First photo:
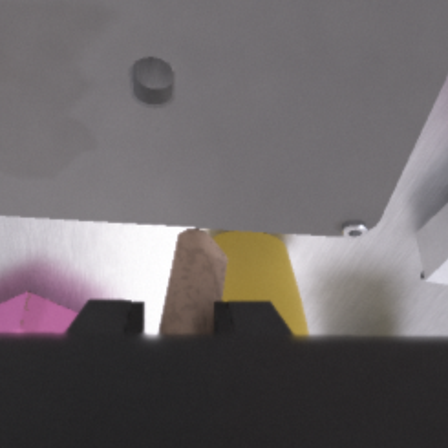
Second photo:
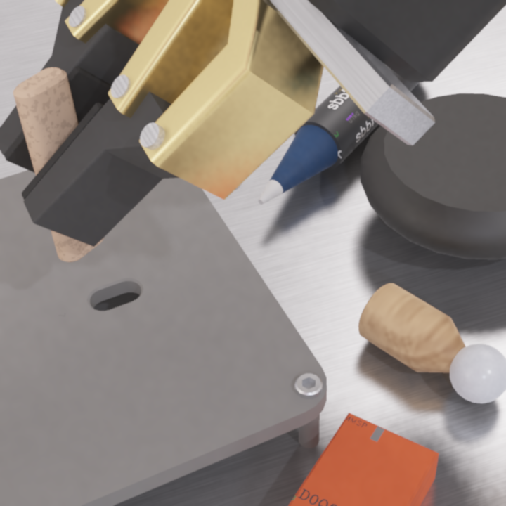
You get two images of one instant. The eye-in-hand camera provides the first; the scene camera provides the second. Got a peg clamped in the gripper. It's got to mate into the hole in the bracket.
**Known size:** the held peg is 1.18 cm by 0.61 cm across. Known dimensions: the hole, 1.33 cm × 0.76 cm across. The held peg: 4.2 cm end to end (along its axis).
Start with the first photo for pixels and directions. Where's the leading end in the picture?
(203, 244)
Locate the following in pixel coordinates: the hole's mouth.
(152, 83)
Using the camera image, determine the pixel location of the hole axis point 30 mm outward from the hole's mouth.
(134, 220)
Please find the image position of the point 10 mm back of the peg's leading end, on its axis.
(194, 299)
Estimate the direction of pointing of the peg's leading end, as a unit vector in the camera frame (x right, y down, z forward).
[0.17, -0.74, 0.65]
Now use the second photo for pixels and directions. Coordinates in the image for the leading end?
(82, 248)
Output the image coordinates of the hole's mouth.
(115, 294)
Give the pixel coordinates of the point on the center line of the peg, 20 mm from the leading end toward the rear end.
(63, 173)
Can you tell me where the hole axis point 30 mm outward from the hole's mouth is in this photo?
(96, 205)
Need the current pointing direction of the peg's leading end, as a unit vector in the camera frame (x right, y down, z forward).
[0.09, 0.77, 0.63]
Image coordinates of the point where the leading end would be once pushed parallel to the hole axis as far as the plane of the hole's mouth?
(102, 335)
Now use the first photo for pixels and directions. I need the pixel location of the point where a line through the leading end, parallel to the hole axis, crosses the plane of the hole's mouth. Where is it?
(209, 112)
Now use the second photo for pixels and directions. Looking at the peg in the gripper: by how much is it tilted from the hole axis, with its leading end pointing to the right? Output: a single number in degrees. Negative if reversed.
1.0
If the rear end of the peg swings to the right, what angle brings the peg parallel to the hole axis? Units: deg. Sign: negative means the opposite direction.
1.0
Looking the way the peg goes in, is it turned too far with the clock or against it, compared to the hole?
Against it
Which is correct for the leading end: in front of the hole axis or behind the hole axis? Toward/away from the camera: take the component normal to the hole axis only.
In front
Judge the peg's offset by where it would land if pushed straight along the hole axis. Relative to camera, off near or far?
Near
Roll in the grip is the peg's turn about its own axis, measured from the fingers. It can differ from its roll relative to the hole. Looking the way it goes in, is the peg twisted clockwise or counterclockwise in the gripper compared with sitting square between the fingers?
It's twisted counterclockwise in the gripper.
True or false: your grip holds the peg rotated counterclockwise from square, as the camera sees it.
True
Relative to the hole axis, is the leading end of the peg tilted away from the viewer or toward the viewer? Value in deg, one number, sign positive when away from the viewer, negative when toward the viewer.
-6.0
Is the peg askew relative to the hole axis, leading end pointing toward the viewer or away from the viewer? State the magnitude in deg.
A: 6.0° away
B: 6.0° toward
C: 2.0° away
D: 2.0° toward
B
